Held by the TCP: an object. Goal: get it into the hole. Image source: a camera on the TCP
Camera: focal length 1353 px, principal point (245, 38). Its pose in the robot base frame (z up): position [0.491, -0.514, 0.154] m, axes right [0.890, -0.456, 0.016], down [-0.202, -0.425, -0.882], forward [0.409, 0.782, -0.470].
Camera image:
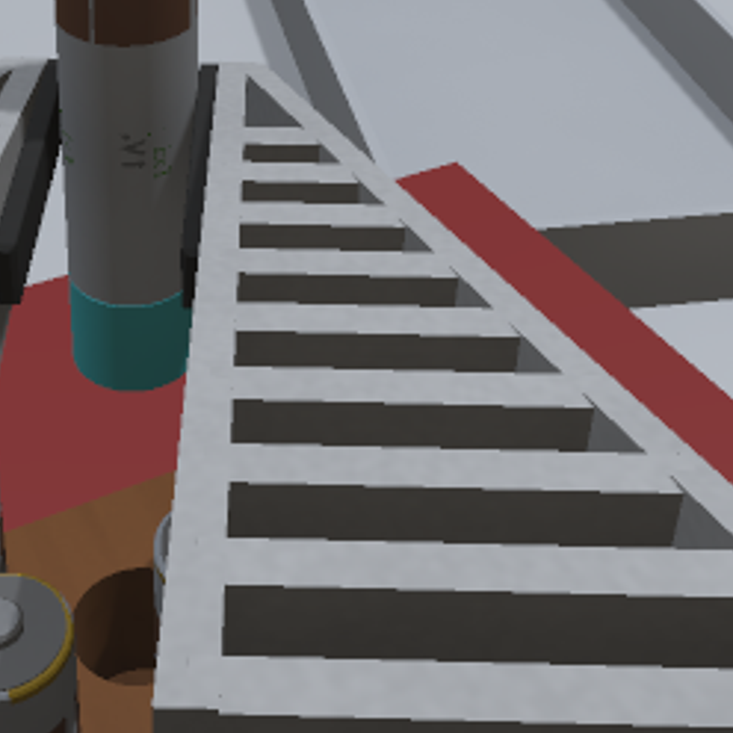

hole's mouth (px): (139, 624)
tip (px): (135, 352)
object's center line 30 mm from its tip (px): (127, 41)
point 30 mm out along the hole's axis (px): (131, 383)
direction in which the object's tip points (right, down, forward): [-0.02, 0.88, 0.47]
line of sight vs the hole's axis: 39 degrees
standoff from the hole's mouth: 32.0 mm
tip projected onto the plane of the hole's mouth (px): (142, 609)
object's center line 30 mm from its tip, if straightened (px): (126, 41)

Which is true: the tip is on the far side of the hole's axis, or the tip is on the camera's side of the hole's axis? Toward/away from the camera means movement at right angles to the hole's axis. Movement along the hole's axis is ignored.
far side

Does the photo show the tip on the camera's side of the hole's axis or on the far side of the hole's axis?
far side

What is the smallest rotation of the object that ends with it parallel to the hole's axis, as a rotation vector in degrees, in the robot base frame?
[0, 0, 0]

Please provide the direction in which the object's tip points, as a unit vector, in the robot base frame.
[0.00, 0.00, -1.00]

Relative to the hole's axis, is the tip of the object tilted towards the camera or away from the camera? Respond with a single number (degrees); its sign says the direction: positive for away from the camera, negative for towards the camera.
0

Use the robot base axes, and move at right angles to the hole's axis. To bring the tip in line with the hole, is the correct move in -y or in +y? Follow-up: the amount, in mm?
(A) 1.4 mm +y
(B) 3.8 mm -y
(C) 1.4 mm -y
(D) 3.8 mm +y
C

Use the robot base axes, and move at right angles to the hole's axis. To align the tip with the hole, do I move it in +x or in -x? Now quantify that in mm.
-x, 0.9 mm
